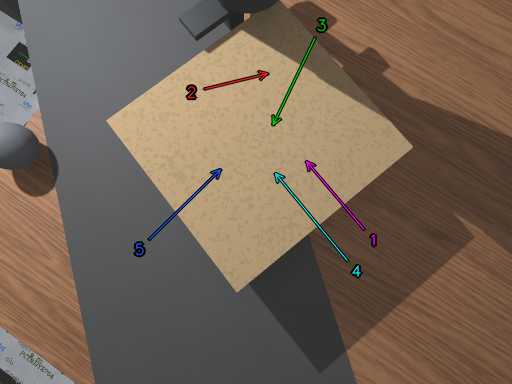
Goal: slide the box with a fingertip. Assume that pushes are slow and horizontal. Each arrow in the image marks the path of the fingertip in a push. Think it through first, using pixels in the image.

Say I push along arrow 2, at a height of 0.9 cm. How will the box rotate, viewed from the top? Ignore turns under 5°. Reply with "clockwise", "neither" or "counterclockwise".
Center of mass: (258, 149)
Path: (204, 88) to (267, 73)
Looking along the push, its line passes 8.9 cm left of the center of mass.
Pushing on the left turns it clockwise.
Answer: clockwise
